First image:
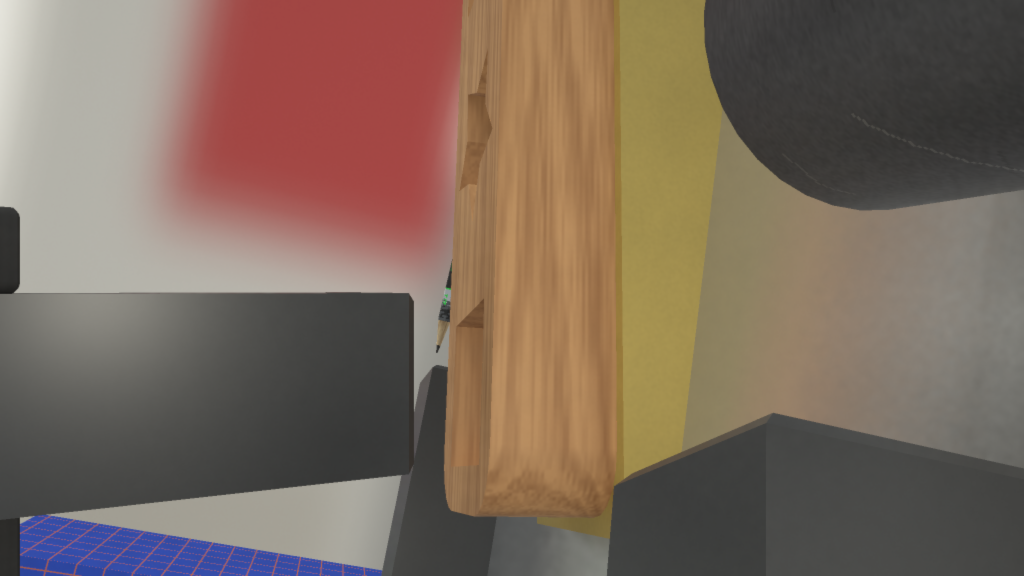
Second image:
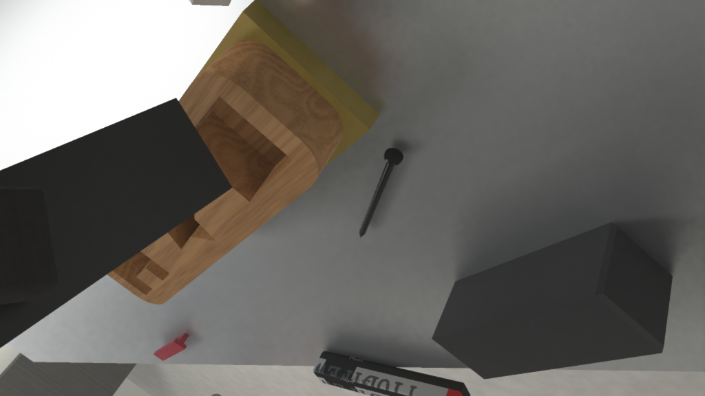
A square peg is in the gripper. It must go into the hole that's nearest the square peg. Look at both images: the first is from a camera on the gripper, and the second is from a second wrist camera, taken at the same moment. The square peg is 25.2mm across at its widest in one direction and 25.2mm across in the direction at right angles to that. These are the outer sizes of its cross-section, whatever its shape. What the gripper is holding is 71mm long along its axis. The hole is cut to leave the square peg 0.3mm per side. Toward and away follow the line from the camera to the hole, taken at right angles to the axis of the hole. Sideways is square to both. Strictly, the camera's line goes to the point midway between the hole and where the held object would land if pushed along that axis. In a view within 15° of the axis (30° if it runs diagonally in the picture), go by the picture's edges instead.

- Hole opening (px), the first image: (466, 388)
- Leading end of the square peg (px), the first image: (387, 374)
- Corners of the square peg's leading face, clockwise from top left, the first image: (365, 299), (413, 301), (413, 463), (365, 436)
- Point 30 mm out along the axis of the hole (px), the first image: (283, 379)
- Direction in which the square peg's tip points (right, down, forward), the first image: [0.89, 0.00, 0.46]
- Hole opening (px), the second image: (235, 153)
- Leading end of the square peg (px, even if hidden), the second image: (177, 159)
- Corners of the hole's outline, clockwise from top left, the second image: (219, 96), (294, 162), (249, 201), (180, 144)
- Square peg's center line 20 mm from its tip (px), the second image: (119, 192)
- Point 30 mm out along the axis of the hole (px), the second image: (175, 225)
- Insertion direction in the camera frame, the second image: [0.34, -0.64, 0.69]
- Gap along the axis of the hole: 14.2 mm
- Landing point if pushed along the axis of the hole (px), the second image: (206, 129)
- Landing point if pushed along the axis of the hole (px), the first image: (478, 379)

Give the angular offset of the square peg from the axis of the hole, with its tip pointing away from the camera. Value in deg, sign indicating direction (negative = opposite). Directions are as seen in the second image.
7

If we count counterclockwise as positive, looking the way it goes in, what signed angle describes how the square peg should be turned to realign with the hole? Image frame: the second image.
12°

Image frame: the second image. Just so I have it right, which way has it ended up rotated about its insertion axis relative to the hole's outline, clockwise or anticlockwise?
Clockwise
